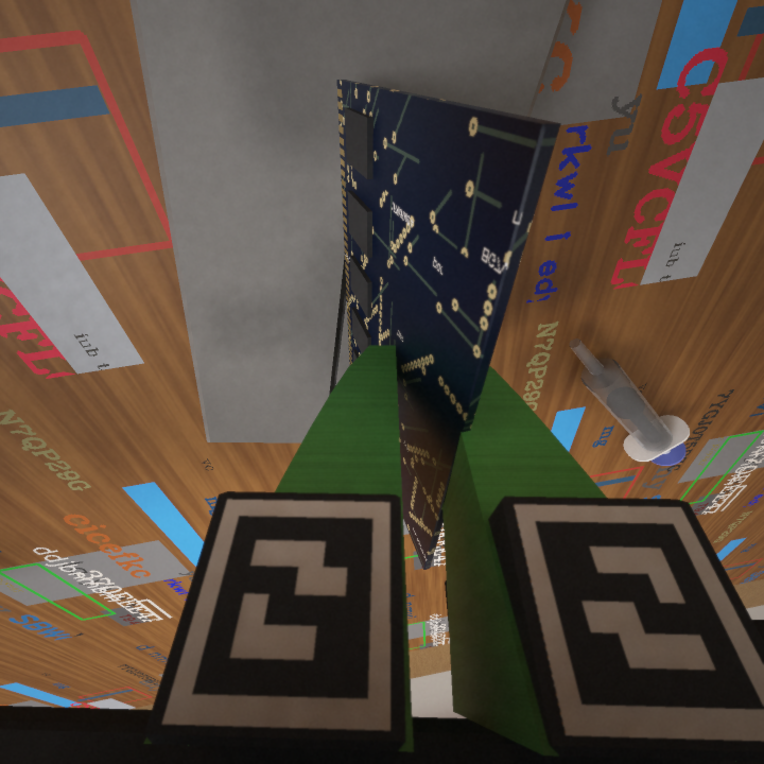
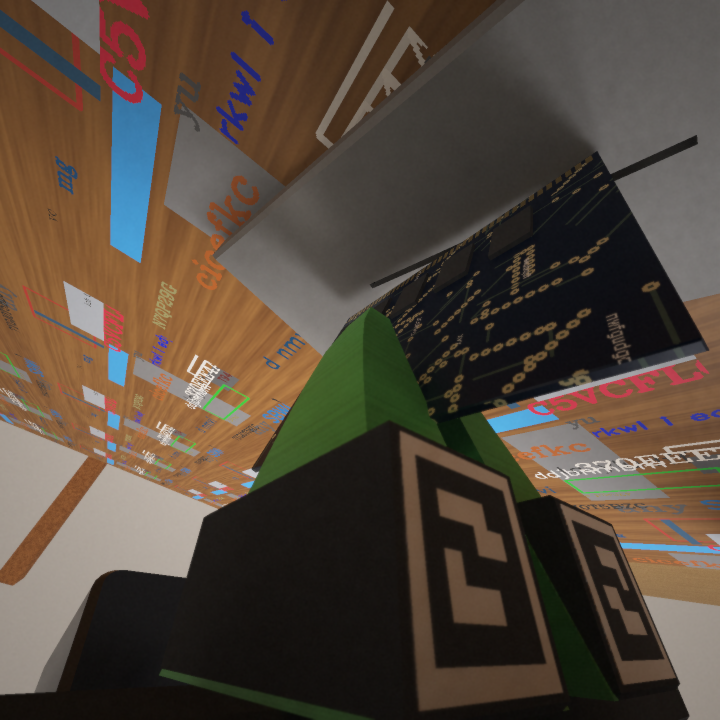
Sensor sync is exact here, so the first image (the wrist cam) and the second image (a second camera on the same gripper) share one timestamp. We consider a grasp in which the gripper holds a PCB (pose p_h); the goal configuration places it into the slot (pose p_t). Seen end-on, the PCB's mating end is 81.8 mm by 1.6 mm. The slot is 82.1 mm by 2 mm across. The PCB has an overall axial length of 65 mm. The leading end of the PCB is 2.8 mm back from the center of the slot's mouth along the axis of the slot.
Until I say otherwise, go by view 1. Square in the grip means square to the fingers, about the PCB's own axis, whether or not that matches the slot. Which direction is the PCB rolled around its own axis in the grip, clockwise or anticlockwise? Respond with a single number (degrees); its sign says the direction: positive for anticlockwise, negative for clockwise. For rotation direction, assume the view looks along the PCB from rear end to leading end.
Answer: -1
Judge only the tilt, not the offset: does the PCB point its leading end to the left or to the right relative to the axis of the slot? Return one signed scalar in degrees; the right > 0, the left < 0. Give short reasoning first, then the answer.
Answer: Leading end at (348, 273)
50 mm back along its center line: (418, 394)
If it were straight, that would be at (371, 387)
The difference has a component of 47.2 px to the right
At about 5.79 px/mm, that's 47.2 / 5.79 = 8.2 mm
Its rear end leans asin(8.2 / 50) = 9° that way, so its leading end points to the left
=> -9
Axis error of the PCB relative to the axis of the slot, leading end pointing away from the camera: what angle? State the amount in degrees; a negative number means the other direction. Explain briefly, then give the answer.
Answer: Leading end at (348, 273)
50 mm back along its center line: (418, 394)
If it were straight, that would be at (371, 387)
The difference has a component of 17.4 px further from the camera
At about 4.38 px/mm, that's 17.4 / 4.38 = 4.0 mm
Its rear end leans asin(4.0 / 50) = 5° that way, so its leading end points nearer to the camera
=> -5
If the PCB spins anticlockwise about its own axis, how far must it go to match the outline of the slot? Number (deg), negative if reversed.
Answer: -9
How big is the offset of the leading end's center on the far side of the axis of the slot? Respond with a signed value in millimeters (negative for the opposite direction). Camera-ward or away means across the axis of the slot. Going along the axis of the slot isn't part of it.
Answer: -13.3
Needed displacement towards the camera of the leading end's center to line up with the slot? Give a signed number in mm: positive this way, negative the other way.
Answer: -13.3
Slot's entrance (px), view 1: (341, 313)
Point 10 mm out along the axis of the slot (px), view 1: (343, 329)
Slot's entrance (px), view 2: (487, 234)
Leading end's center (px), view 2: (439, 259)
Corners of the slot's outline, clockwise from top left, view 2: (372, 282), (686, 139), (687, 148), (376, 287)
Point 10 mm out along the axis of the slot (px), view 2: (485, 256)
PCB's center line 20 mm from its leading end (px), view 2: (425, 295)
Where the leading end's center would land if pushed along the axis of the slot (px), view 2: (441, 254)
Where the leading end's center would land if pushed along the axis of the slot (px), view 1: (347, 269)
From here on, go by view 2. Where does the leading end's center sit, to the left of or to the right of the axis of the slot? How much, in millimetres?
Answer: 11.7 mm left
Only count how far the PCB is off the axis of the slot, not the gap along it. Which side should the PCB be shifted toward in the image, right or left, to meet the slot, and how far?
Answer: Right, 11.7 mm
